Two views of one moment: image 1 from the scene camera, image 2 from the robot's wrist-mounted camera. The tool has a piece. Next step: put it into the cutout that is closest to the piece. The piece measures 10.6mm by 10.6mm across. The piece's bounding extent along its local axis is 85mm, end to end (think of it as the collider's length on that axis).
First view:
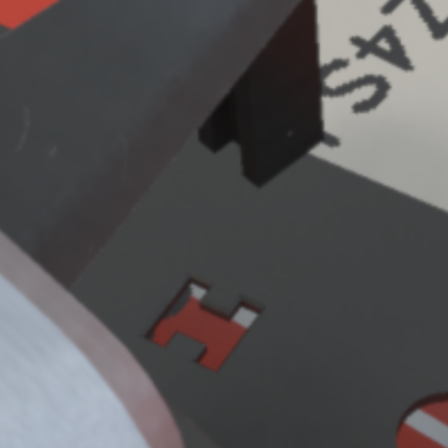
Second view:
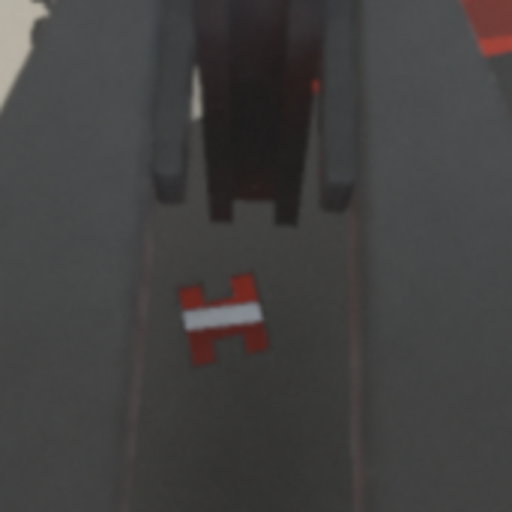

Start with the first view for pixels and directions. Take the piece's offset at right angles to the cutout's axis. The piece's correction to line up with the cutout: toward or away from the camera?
Toward
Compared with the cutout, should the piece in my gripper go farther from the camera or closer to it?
It should go closer to the camera.
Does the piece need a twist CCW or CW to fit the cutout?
It needs a 16° twist CCW.
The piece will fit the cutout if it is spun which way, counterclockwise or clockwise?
counterclockwise
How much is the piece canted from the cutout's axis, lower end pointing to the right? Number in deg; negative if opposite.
0
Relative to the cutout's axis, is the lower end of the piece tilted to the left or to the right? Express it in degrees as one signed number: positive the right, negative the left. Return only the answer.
0
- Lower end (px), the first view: [261, 141]
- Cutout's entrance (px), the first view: [202, 320]
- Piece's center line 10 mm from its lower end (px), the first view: [256, 82]
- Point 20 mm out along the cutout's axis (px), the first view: [190, 216]
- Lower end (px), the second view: [254, 182]
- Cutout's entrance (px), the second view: [223, 316]
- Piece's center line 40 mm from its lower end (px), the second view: [258, 23]
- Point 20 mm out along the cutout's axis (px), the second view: [220, 275]
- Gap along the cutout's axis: 29.4 mm
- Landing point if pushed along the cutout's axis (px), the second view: [252, 255]
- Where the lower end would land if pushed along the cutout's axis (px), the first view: [274, 297]
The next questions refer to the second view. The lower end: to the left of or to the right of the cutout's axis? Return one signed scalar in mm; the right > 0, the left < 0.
4.3
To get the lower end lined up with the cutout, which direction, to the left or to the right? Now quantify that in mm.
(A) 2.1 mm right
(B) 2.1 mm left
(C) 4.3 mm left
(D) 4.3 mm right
C
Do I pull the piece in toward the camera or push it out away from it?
Pull it in toward the camera, 8.7 mm.
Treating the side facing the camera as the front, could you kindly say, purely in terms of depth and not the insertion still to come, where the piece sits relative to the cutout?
Behind it
